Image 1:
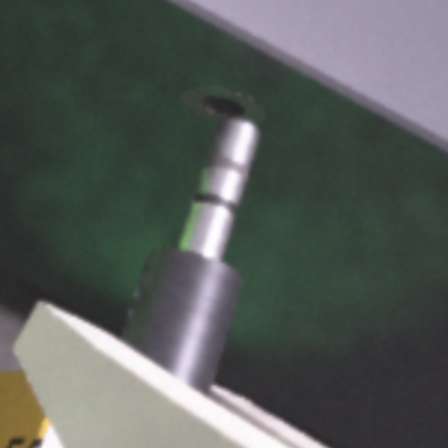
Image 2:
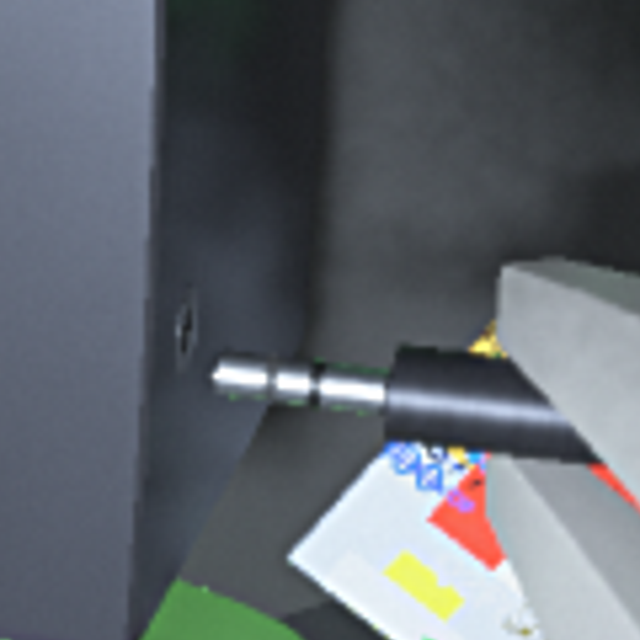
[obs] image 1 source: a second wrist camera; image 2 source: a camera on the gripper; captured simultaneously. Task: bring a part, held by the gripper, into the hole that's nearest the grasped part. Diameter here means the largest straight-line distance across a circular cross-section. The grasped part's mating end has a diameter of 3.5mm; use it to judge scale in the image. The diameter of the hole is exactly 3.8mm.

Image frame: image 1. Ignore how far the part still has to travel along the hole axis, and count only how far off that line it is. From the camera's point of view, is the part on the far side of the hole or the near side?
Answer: The near side
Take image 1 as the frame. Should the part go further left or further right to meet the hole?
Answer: left
